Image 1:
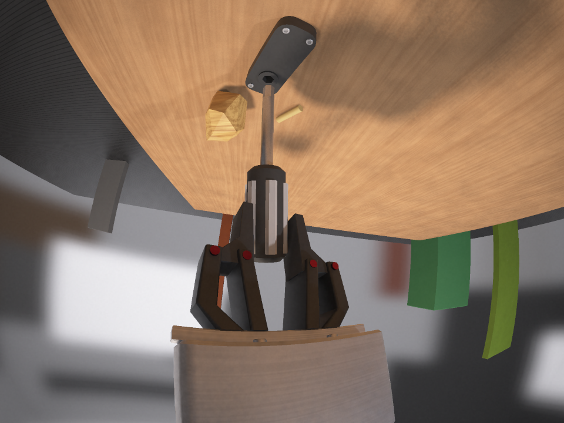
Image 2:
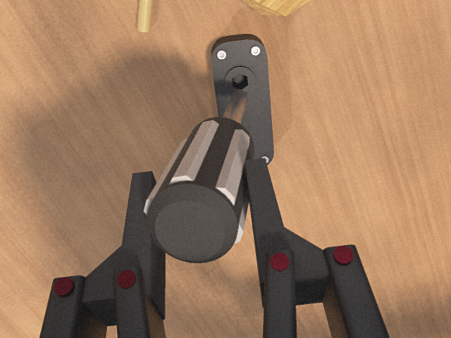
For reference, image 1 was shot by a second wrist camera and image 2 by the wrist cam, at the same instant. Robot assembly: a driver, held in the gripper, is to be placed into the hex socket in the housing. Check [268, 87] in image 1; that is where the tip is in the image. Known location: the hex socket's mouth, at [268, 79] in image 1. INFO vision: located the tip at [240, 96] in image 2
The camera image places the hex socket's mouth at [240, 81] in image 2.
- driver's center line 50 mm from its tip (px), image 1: [266, 152]
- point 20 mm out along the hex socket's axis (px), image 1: [263, 98]
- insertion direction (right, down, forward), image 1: [0.11, -0.97, 0.23]
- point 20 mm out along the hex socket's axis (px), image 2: [242, 96]
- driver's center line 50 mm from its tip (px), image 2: [226, 135]
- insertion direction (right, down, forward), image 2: [-0.04, -0.50, 0.87]
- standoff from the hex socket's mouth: 11.3 mm
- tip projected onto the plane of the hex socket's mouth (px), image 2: [239, 88]
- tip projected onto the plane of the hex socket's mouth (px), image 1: [271, 76]
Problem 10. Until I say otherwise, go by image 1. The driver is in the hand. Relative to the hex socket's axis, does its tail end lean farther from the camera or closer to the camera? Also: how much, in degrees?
farther, 7 degrees
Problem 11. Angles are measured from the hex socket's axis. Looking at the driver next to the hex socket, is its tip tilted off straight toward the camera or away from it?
Its tip is tilted off toward the camera.
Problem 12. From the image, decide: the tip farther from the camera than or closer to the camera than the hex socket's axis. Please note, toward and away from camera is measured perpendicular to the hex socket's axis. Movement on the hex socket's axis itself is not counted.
closer
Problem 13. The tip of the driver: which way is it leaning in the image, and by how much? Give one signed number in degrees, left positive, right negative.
8°
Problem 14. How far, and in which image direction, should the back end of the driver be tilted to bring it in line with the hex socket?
8° to the left
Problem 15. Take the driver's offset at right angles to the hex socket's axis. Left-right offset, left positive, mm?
-1.8 mm
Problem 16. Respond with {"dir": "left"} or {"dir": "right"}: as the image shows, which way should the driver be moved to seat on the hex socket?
{"dir": "left"}
